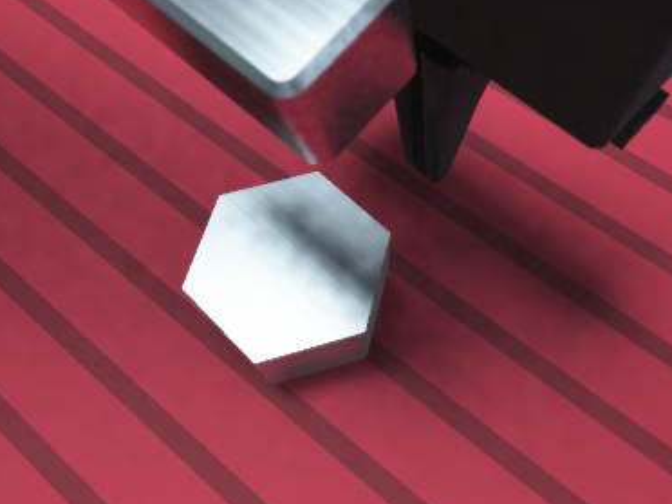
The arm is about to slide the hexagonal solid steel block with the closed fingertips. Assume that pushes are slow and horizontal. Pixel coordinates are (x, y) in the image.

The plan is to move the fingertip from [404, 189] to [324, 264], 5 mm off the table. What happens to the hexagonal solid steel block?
It slides along with almost no turn.
